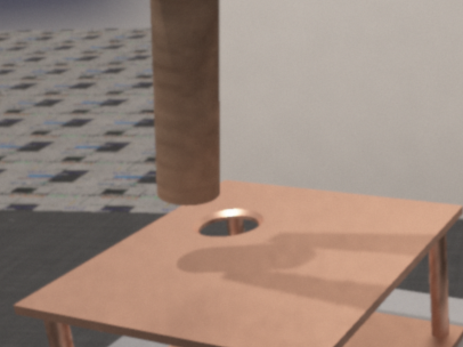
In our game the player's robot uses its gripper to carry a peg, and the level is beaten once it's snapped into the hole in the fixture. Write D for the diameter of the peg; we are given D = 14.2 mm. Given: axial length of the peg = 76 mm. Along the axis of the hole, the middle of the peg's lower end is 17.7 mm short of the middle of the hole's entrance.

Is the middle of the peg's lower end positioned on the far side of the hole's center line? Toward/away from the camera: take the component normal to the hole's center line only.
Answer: No

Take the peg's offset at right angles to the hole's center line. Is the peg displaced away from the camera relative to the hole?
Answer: No

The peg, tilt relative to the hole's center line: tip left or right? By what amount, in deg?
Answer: Left, 7°

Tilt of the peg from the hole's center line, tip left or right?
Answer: Left

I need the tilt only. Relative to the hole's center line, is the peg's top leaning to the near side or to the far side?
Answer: Near side

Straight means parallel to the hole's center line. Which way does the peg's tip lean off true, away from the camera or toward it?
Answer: Away

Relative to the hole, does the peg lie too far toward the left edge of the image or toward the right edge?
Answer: It lies too far toward the left edge.

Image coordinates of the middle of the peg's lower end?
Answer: (188, 192)

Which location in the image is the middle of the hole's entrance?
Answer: (228, 222)

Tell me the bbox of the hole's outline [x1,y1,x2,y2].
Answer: [198, 211, 258, 234]

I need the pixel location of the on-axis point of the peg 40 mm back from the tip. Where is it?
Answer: (185, 19)

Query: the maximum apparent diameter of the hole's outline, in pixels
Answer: 61 px

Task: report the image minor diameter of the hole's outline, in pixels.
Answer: 22 px

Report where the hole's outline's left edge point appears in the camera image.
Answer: (198, 226)

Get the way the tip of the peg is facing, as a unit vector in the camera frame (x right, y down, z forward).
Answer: [-0.08, 0.90, 0.42]

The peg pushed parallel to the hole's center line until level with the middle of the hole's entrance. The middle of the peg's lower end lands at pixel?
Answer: (198, 262)

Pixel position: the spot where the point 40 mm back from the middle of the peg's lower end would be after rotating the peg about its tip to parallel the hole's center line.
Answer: (163, 17)
